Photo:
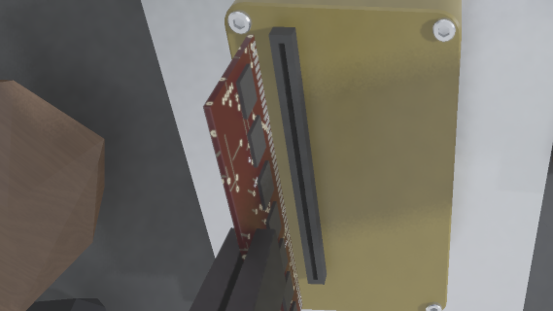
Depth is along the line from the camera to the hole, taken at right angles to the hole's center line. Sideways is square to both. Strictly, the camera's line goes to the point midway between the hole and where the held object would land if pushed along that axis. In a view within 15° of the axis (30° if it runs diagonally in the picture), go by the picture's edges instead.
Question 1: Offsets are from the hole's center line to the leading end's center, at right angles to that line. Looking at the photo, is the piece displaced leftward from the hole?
Yes

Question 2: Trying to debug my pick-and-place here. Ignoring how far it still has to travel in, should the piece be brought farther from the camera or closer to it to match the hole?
Farther

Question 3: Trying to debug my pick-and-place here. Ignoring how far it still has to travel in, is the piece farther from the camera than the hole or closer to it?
Closer
